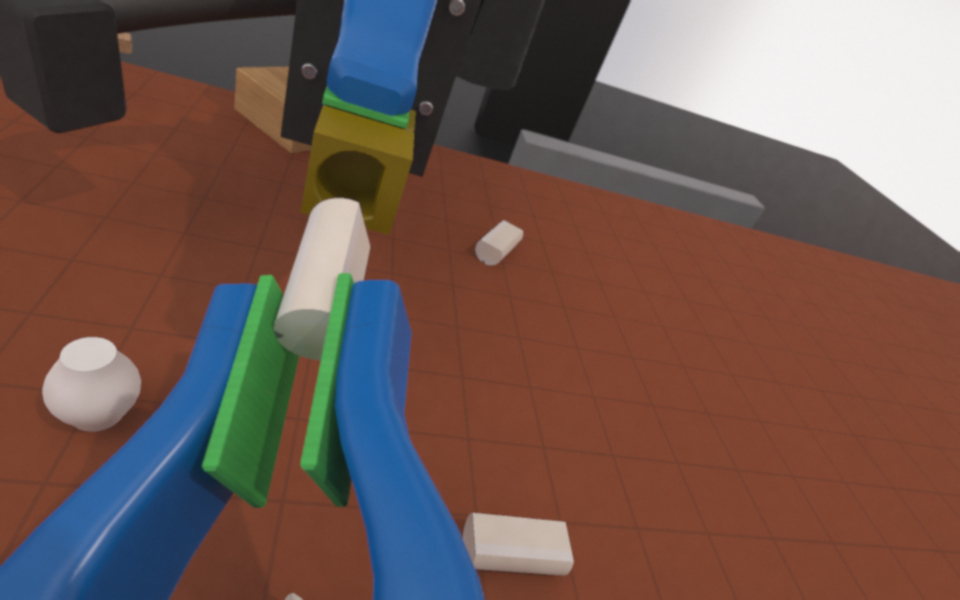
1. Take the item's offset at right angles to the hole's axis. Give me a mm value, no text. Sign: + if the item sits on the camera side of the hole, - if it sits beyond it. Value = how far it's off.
-3.9
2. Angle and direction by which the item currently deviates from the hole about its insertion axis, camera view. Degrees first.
23° counterclockwise
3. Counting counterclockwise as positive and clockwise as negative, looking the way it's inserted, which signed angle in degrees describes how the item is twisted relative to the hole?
23°
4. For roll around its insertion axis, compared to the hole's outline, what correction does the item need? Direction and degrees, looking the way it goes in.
Clockwise 23°
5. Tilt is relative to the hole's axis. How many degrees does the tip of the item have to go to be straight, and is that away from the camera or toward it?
6°, away from the camera
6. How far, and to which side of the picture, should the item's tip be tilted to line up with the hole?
2° to the left
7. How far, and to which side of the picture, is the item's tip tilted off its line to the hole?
2° to the right
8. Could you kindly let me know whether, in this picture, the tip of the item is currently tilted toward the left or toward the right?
The tip is tilted toward the right.
